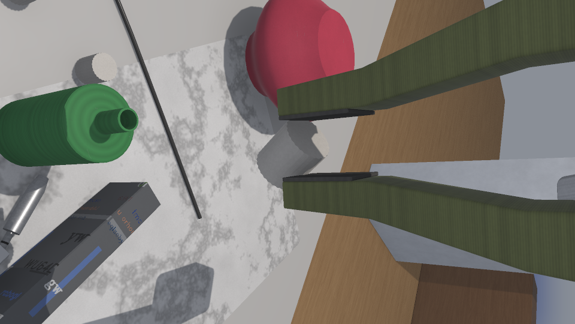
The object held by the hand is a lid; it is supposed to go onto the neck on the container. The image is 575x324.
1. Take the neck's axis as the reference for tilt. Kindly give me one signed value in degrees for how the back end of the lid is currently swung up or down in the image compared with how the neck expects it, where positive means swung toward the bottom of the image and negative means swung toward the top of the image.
-34°
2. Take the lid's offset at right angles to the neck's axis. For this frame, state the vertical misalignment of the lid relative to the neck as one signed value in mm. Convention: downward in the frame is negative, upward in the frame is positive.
-22.0 mm
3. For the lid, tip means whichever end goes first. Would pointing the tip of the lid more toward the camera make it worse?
No
